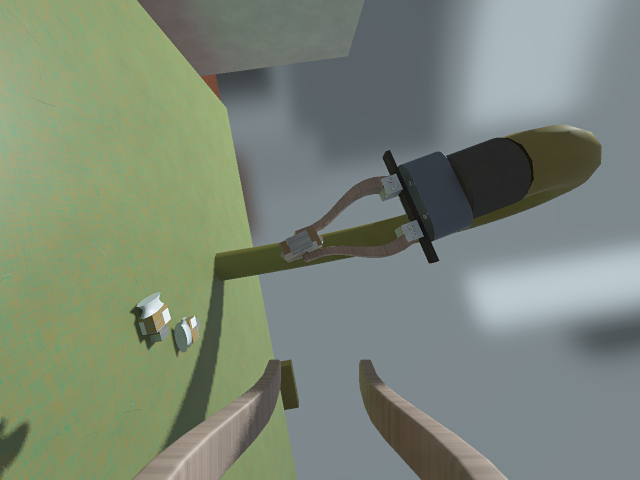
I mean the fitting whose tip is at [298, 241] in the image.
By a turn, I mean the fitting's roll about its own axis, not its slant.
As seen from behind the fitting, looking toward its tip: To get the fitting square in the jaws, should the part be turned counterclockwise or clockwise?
counterclockwise
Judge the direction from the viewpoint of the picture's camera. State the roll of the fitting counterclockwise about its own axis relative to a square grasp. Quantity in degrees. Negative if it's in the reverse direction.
4.2
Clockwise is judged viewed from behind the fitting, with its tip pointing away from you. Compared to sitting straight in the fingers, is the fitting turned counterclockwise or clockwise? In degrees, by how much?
clockwise, 4.2°
